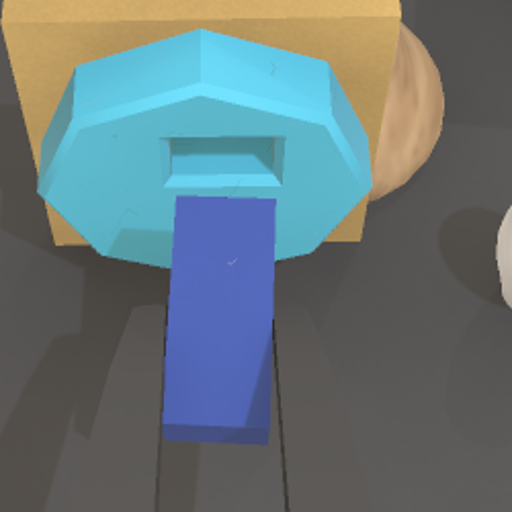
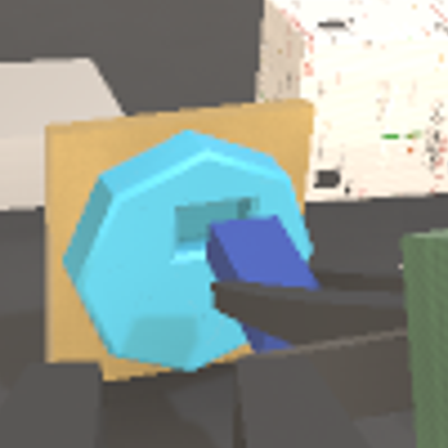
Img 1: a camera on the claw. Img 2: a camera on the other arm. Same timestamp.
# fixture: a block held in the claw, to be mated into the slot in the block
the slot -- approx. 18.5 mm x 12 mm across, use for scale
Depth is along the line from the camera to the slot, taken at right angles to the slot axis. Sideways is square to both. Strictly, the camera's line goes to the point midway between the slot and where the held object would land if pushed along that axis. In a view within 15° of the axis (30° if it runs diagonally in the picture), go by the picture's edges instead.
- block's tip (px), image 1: (226, 210)
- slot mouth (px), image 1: (222, 162)
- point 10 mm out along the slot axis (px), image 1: (222, 209)
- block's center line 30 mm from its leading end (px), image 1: (218, 382)
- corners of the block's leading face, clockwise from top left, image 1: (176, 195), (276, 198), (274, 224), (178, 221)
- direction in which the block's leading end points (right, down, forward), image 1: [0.06, -0.91, 0.41]
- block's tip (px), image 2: (241, 236)
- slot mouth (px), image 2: (215, 229)
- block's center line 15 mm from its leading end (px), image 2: (262, 275)
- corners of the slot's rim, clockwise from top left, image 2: (180, 212), (253, 202), (249, 246), (178, 256)
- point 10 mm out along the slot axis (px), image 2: (231, 249)
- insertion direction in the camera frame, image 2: [-0.35, -0.56, 0.75]
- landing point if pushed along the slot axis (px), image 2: (219, 209)
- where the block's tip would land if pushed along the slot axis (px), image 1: (225, 144)
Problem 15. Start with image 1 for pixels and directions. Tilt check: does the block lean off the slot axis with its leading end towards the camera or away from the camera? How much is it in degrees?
towards, 7.1°
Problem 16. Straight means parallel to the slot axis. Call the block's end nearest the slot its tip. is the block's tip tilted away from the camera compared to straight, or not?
no
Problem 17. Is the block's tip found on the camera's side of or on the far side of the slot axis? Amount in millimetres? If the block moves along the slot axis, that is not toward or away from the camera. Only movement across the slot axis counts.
camera's side, 5.2 mm
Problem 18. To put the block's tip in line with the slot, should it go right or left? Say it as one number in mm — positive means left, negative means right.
0.5
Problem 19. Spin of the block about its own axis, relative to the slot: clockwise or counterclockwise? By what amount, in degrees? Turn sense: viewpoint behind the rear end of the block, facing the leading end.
clockwise, 0.2°
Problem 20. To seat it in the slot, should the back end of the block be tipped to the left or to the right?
right
